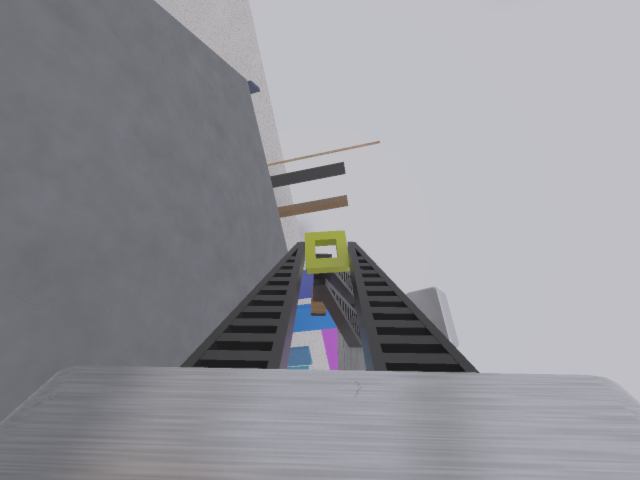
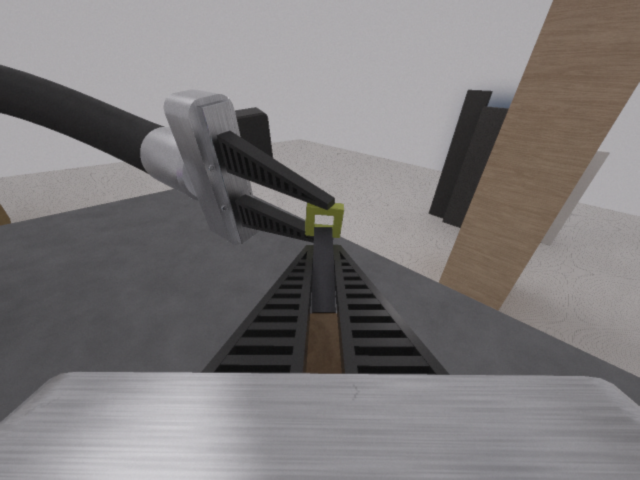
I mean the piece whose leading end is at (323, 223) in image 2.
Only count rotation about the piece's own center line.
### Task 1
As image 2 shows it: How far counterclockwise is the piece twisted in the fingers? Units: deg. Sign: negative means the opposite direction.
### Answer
-4

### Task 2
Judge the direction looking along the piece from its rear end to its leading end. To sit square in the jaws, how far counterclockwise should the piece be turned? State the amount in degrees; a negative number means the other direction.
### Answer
-4

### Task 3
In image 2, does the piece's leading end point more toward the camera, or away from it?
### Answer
toward

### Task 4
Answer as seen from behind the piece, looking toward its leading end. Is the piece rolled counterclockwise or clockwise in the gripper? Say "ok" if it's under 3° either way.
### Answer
counterclockwise
